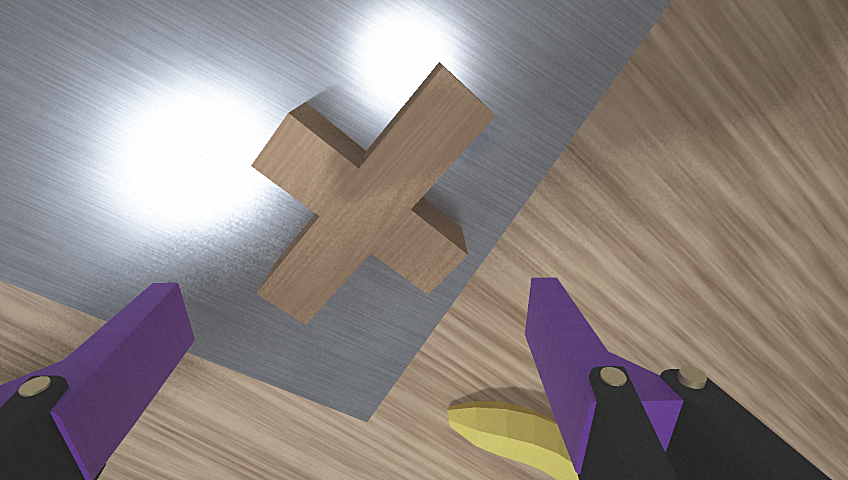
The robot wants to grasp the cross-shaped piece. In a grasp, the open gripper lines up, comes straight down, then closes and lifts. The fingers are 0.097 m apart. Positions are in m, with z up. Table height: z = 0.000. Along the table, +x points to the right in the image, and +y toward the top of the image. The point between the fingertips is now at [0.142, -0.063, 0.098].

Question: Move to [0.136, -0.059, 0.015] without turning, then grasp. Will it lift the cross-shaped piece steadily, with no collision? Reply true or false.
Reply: true

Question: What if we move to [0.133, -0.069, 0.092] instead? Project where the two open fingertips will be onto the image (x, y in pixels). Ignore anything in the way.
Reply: [172, 319] and [493, 314]

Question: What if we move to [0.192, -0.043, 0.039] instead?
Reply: [377, 180] and [625, 177]
